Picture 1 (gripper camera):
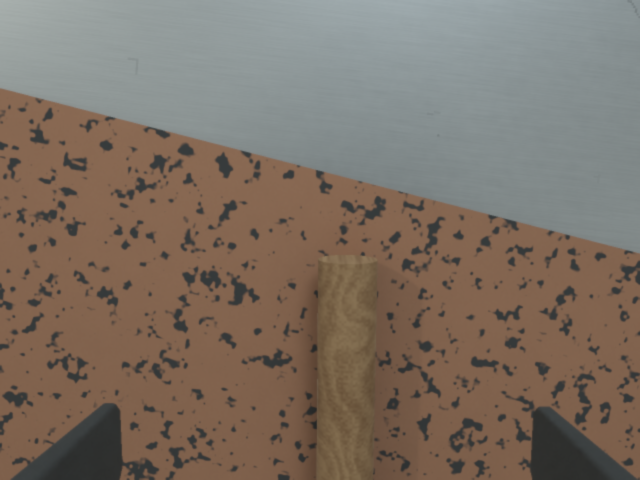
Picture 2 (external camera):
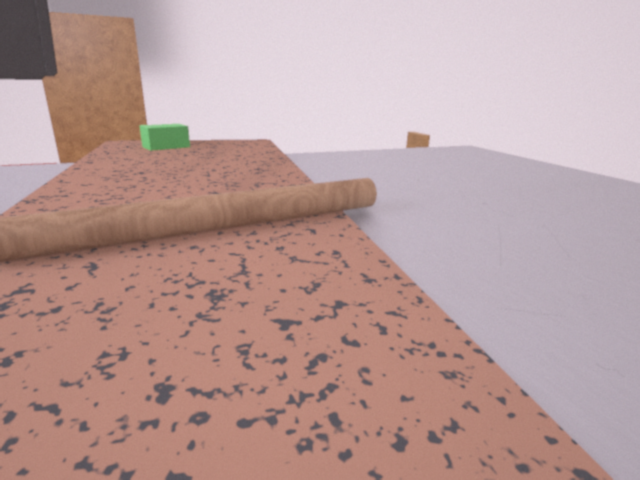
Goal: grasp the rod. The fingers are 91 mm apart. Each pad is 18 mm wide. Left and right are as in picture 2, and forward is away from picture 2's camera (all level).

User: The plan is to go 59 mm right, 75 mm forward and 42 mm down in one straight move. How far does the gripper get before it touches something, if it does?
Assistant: All the way
